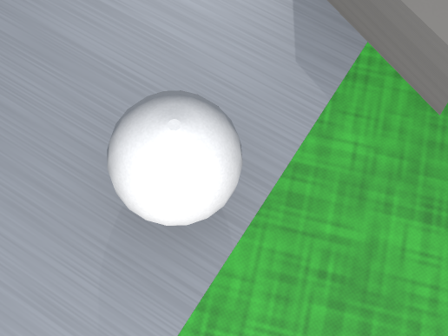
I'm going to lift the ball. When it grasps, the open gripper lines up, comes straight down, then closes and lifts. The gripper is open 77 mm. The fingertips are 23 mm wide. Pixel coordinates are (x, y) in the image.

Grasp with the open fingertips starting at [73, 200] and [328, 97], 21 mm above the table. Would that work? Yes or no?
Yes
